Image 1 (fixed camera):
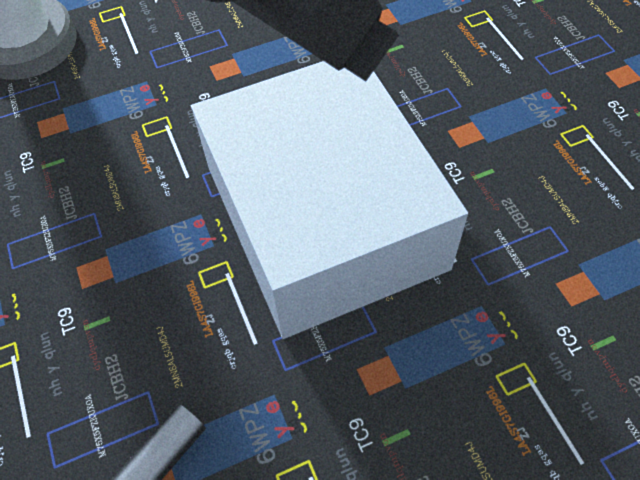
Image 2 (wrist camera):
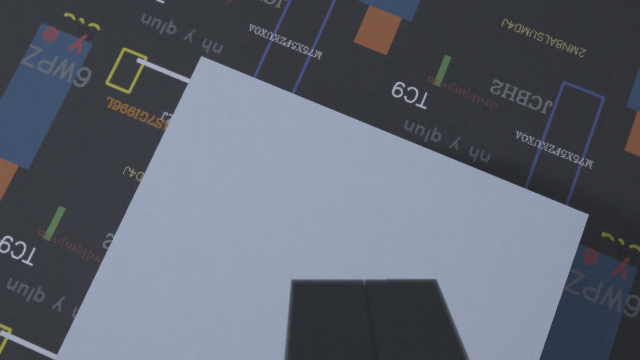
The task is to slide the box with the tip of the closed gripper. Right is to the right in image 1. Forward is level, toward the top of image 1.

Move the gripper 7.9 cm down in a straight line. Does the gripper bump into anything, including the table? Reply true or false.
false
